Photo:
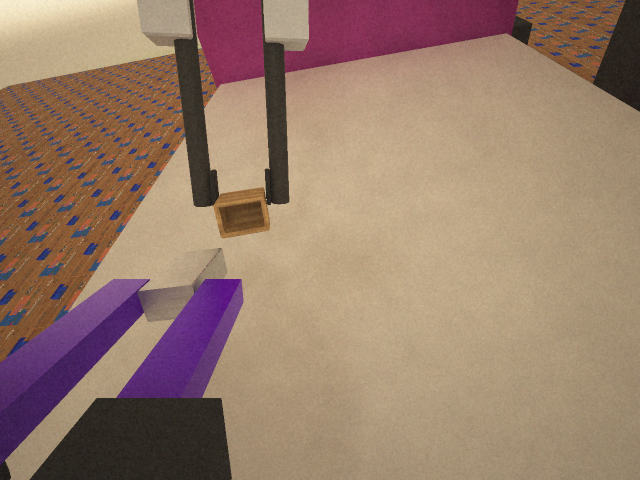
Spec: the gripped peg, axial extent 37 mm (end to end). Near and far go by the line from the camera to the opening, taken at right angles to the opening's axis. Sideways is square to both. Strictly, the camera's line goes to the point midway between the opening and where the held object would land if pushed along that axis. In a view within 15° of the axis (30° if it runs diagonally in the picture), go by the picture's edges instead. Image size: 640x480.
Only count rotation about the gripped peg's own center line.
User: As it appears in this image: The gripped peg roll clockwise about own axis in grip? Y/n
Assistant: No
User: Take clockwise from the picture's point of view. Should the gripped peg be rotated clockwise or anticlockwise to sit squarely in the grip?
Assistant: Clockwise
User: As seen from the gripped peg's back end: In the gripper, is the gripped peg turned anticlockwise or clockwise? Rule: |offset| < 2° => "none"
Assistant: Anticlockwise
